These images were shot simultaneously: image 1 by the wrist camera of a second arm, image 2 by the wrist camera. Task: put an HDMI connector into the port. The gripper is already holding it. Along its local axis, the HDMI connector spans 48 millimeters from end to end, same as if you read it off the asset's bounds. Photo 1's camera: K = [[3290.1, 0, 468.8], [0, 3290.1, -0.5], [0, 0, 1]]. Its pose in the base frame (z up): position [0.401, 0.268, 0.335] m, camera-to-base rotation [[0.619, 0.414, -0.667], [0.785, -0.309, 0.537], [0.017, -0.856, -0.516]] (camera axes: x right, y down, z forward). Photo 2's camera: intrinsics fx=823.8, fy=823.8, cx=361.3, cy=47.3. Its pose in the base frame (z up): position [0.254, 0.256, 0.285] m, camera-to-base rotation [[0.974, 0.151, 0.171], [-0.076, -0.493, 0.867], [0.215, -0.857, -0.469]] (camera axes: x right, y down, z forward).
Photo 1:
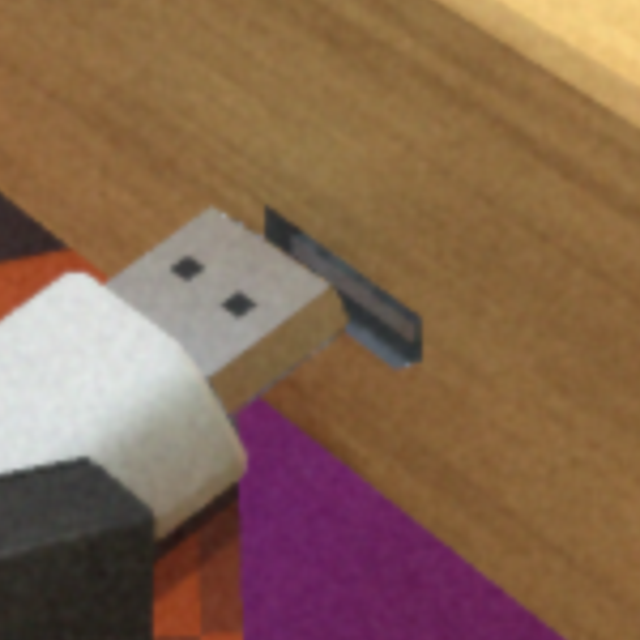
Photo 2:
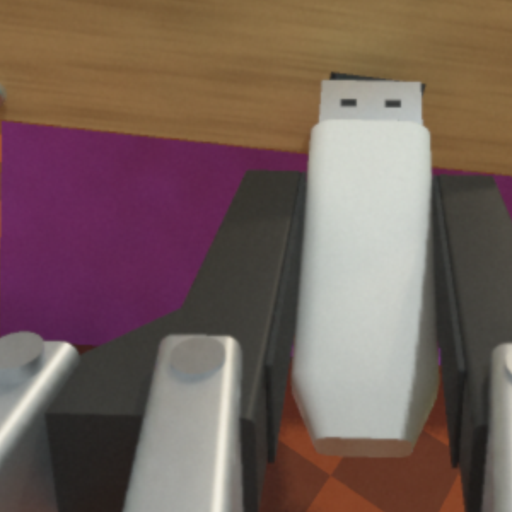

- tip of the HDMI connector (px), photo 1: [288, 272]
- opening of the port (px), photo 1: [341, 294]
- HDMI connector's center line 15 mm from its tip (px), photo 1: [76, 430]
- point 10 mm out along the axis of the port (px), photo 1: [200, 361]
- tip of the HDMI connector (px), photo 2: [371, 89]
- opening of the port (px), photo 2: [375, 92]
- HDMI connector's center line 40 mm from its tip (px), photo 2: [365, 367]
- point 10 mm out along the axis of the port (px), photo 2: [384, 131]
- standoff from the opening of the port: 3 mm
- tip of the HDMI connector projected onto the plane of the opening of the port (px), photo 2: [369, 79]
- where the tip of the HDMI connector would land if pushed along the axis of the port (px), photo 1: [325, 254]

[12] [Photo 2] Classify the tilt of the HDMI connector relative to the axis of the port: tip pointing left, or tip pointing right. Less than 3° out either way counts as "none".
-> right

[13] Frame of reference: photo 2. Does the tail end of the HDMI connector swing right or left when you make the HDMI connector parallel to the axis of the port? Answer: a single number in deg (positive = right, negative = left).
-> 10.8

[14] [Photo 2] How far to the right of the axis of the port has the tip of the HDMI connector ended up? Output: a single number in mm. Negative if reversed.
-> -1

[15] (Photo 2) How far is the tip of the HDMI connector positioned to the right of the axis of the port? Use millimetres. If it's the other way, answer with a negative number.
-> -1

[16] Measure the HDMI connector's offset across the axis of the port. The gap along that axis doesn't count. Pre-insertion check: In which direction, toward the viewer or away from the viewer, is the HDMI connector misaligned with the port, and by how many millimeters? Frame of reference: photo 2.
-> Toward the viewer, 2 mm

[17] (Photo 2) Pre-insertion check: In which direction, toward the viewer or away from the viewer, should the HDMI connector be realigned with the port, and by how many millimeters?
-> Away from the viewer, 2 mm

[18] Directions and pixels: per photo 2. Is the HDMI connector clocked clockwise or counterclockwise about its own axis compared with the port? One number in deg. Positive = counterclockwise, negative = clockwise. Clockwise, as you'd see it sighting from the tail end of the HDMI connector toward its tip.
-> 13.0

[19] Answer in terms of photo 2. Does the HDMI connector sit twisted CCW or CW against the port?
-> It sits twisted 13.0° CCW.

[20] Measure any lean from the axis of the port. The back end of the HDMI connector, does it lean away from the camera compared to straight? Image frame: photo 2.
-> Yes

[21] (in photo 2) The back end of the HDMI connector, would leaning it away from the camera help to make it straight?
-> No

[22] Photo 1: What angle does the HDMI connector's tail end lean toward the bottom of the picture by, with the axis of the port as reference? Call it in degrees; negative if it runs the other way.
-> 11.2
